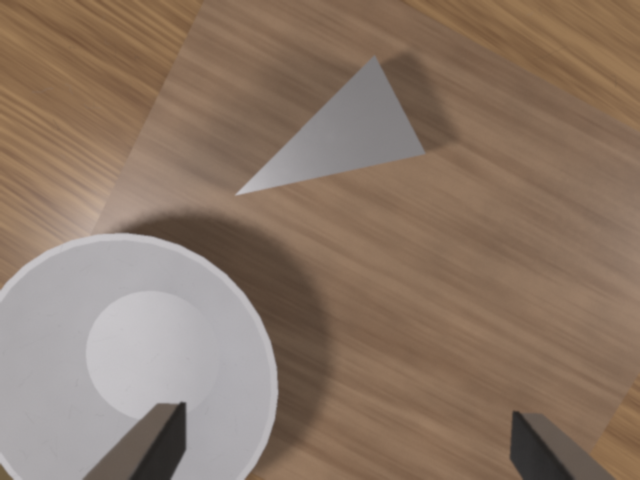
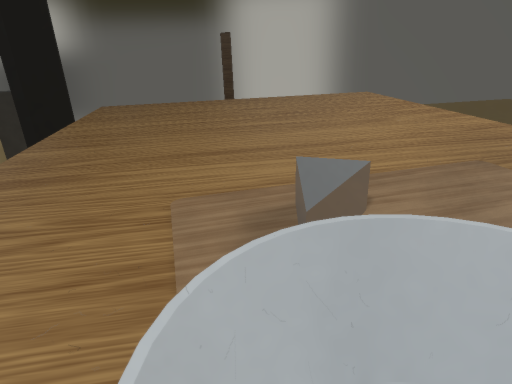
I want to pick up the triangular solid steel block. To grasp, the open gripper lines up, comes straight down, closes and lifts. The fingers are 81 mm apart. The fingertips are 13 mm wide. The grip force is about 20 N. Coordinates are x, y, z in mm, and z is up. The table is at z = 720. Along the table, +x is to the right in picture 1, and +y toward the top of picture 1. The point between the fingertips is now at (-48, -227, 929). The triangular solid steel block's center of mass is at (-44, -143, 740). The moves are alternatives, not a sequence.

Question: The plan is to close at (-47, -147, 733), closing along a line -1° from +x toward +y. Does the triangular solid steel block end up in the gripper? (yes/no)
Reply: no

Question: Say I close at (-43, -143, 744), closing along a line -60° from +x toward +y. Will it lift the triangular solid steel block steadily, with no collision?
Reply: Yes

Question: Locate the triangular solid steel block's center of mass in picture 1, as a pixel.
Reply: (343, 137)

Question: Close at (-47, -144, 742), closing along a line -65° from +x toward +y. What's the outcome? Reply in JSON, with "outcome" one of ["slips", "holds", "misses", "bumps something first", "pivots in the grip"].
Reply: {"outcome": "holds"}

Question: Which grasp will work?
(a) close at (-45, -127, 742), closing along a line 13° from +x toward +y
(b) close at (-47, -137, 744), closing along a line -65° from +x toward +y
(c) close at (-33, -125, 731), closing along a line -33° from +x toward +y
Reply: (b)

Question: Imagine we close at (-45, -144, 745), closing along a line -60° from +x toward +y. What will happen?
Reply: It's held firmly, and lifts cleanly.

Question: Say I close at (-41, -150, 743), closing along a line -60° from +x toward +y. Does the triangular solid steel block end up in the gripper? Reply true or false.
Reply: true

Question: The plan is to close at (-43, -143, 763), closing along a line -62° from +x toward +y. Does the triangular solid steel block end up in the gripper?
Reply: No.

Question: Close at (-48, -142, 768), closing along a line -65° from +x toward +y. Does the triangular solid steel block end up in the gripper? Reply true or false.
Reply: false

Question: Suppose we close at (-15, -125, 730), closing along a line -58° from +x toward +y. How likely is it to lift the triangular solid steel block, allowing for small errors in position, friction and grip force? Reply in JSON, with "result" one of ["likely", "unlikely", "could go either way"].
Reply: {"result": "could go either way"}
